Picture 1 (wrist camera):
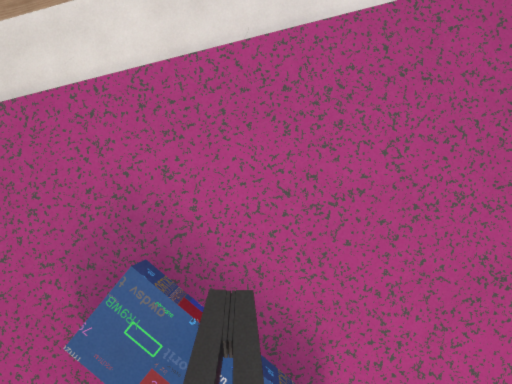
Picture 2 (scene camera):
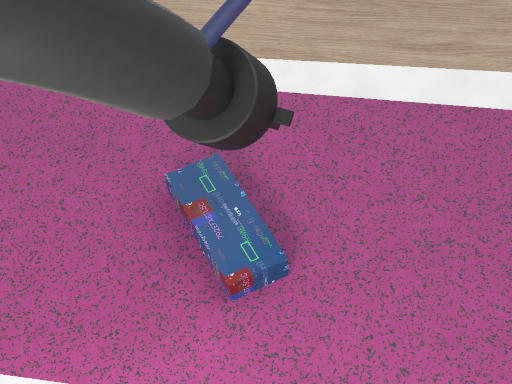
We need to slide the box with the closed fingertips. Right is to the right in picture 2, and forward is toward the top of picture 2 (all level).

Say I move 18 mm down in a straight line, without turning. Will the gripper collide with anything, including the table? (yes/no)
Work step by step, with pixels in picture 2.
Path of the gripper's tip: (272, 122) to (272, 135)
Height above the table: 98 mm to 80 mm
Nothing is in the way.
Answer: no
